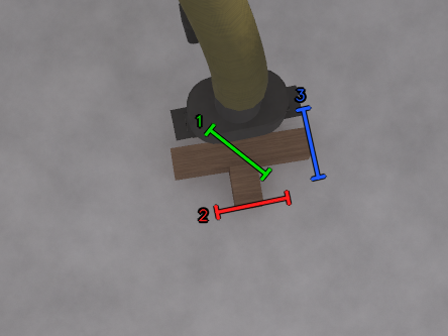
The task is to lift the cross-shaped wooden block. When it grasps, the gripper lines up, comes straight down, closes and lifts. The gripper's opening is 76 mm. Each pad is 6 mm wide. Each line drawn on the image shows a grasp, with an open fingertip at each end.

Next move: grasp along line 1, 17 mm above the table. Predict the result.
It's held firmly, and lifts cleanly.
